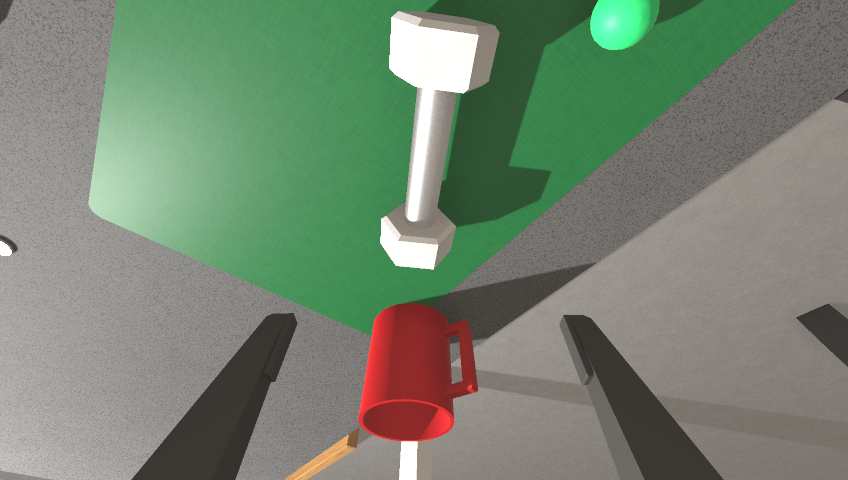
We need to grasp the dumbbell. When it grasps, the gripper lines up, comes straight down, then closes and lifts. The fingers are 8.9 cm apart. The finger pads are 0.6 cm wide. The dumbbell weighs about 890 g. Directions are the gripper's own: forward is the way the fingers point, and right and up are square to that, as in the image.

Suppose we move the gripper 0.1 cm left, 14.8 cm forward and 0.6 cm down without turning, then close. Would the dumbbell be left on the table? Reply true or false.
false
